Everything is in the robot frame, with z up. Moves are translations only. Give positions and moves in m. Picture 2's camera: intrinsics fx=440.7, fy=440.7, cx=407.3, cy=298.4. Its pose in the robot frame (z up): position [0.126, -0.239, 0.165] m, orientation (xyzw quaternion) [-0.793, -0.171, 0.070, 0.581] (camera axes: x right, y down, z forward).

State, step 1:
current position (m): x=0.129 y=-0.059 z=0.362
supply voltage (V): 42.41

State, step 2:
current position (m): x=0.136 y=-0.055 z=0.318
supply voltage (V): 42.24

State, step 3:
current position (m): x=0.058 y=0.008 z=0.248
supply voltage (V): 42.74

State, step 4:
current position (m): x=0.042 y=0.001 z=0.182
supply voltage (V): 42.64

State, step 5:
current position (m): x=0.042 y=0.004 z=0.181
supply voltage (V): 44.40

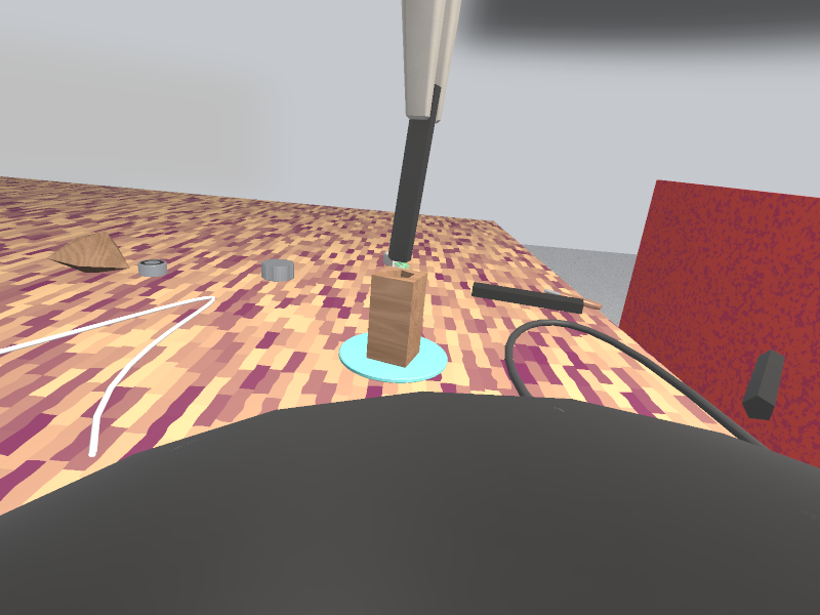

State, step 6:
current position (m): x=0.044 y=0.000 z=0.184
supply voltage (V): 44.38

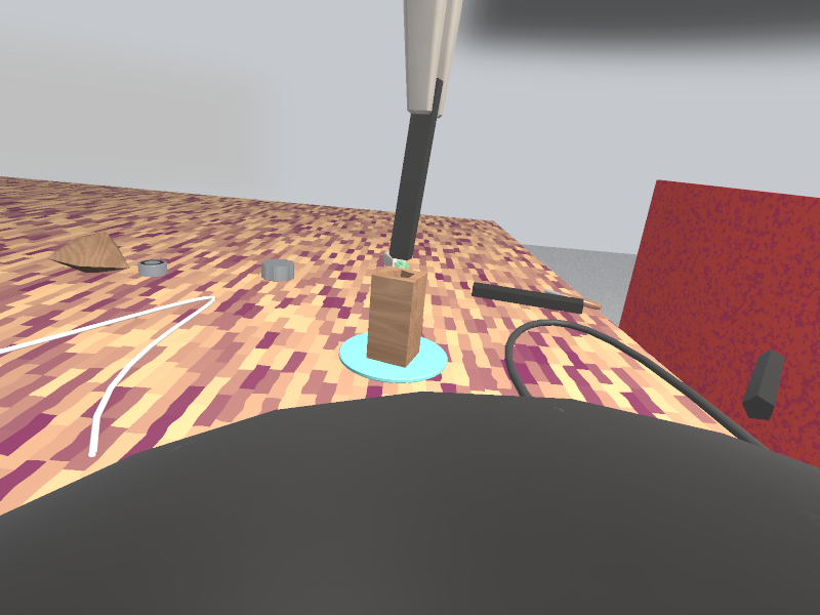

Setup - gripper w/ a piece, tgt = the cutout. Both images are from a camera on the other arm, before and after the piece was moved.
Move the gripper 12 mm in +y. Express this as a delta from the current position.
x=0.000 y=0.012 z=0.000
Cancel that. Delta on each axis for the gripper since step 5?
x=0.002 y=-0.004 z=0.003
